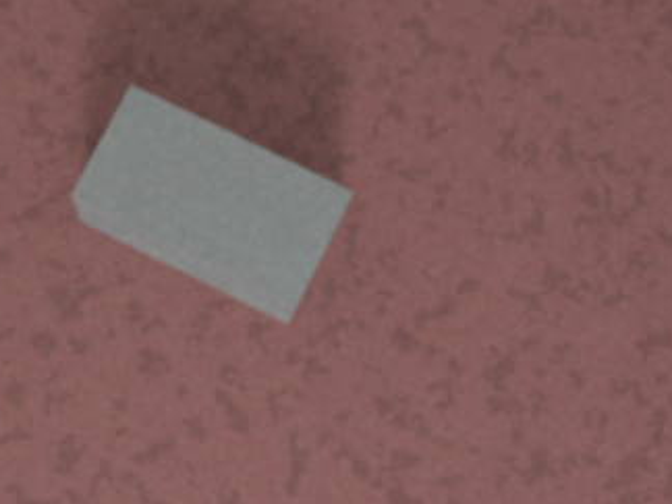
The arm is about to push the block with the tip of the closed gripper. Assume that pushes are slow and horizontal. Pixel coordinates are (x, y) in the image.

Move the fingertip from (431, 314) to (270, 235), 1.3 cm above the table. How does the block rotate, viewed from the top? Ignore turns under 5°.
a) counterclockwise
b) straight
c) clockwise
b
